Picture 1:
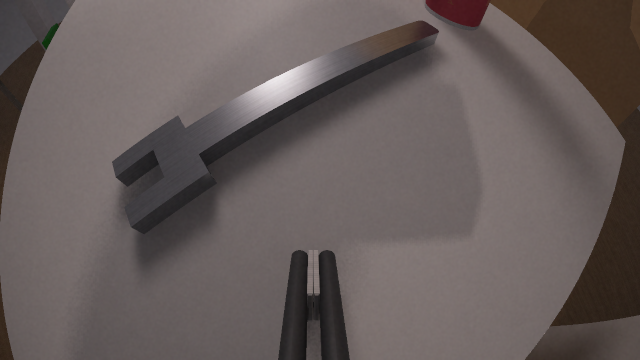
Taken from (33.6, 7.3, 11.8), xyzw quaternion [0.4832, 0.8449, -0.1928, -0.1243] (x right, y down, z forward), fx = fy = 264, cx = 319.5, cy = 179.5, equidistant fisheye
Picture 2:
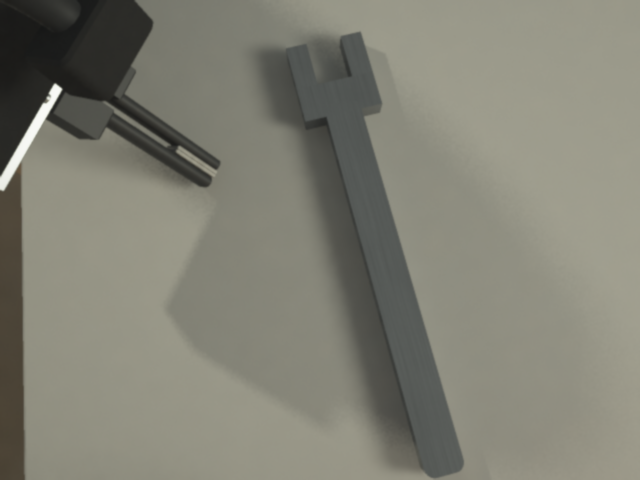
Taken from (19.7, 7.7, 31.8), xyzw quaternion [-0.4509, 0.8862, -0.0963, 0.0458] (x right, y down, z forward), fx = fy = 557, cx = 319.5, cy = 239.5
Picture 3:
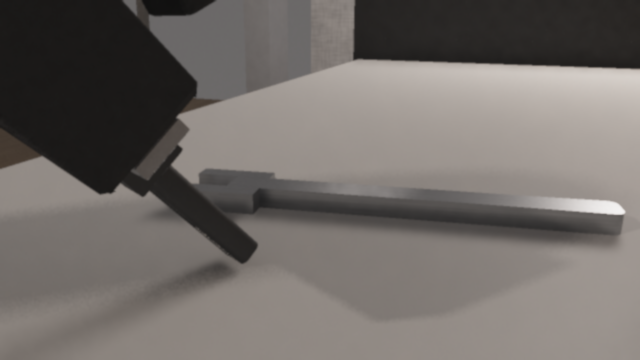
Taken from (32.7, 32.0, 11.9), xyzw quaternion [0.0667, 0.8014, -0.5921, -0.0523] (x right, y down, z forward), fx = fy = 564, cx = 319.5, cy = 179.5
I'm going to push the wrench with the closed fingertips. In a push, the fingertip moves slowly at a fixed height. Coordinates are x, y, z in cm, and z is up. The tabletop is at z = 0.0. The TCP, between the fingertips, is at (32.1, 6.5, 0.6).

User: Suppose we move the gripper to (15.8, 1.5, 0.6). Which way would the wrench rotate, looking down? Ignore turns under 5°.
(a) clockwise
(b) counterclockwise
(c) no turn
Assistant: b
